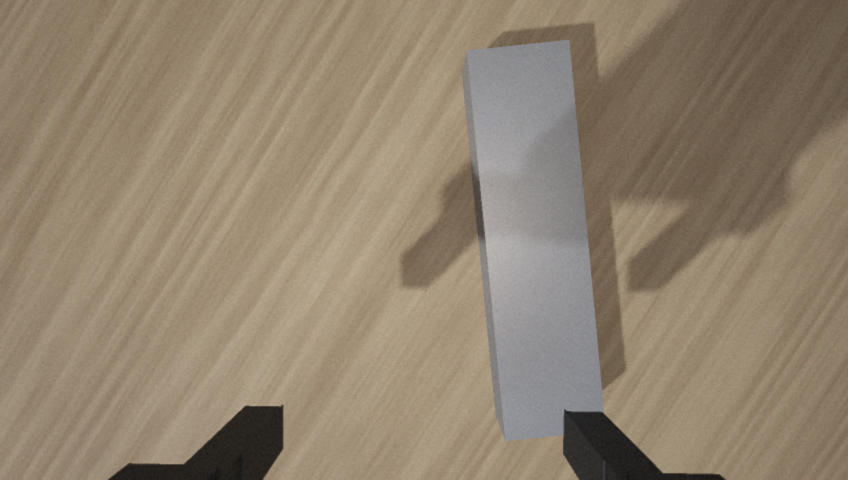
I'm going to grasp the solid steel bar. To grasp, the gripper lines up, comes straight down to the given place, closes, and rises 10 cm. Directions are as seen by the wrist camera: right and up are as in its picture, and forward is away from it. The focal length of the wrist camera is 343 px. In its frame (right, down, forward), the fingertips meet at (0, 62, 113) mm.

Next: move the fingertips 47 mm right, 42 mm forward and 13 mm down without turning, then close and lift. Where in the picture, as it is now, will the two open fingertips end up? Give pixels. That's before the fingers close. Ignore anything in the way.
(426, 405) and (630, 409)

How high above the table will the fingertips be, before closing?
8 mm

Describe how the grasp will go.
It swings in the fingers, since they grip too far from its center of mass.
